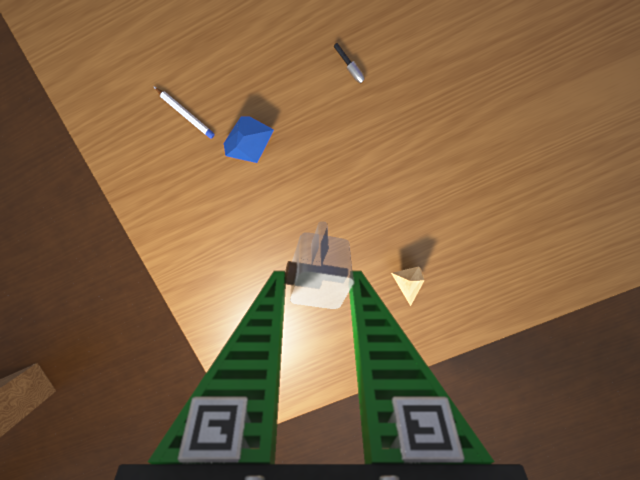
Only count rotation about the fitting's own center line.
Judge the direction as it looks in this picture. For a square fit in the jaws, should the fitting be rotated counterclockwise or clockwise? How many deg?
counterclockwise, 14°
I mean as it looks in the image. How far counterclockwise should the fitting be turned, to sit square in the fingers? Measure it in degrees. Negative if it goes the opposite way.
+14
